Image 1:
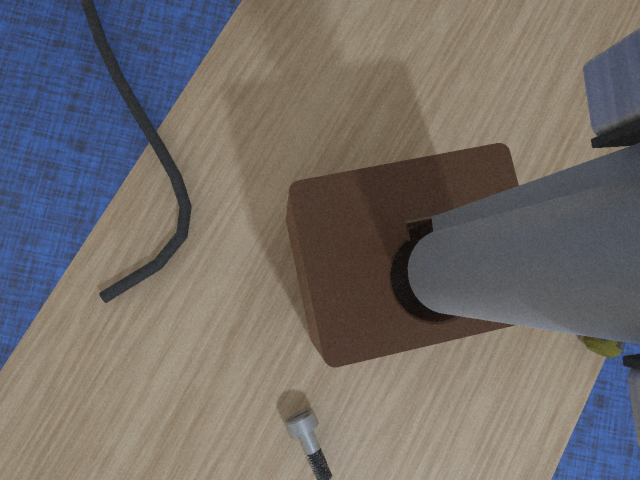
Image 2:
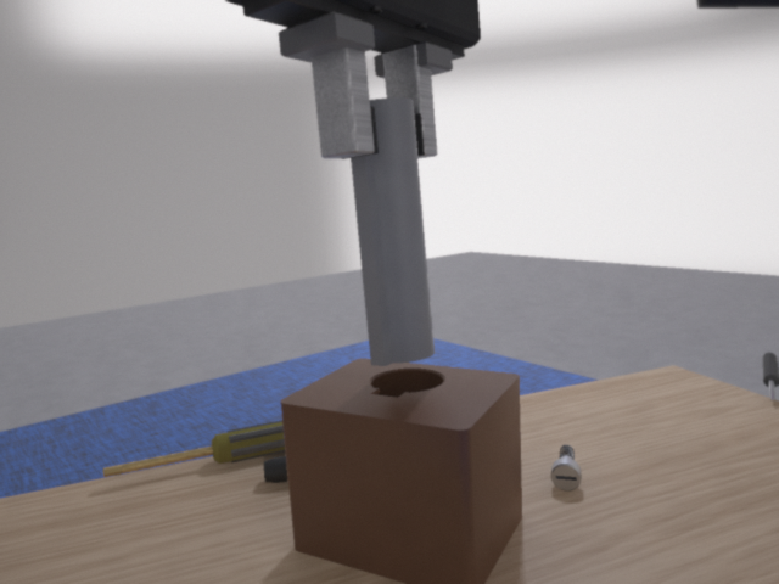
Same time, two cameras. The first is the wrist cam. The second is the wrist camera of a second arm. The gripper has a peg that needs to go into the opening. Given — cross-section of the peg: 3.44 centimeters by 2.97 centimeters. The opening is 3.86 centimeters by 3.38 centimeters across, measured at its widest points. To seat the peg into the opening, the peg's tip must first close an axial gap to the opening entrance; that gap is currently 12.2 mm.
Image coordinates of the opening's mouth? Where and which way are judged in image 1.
(435, 276)
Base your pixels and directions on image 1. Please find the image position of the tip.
(448, 271)
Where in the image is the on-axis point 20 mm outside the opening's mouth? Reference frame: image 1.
(454, 274)
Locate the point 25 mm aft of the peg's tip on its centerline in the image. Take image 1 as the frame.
(482, 269)
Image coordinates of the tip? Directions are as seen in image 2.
(402, 355)
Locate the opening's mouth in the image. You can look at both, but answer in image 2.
(407, 379)
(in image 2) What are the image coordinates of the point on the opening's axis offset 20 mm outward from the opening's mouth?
(404, 338)
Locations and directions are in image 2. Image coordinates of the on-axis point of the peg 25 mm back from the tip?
(397, 301)
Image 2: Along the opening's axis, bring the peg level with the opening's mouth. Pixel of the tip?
(404, 380)
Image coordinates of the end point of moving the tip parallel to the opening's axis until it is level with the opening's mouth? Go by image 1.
(437, 272)
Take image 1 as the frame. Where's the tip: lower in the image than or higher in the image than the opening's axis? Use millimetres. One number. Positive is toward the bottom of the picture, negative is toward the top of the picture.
-1.2
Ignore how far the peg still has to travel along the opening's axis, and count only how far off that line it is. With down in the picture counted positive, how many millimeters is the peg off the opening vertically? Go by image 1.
-1.2 mm
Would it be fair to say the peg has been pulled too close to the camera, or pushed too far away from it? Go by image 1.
pushed
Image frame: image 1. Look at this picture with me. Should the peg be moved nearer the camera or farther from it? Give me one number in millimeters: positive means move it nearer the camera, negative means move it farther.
+0.8 mm
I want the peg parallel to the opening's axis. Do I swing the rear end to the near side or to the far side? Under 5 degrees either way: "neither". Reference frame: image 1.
neither
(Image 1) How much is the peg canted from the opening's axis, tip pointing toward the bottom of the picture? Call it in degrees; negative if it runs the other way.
-1
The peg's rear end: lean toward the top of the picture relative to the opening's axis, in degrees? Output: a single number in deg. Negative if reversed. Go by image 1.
-1
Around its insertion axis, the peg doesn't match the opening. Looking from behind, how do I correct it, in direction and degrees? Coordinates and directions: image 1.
Counter-clockwise by 6°
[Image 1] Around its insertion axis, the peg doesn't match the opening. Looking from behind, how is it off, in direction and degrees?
Clockwise by 6°
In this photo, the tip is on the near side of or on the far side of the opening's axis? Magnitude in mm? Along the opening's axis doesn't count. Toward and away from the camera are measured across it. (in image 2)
0.6 mm to the near side
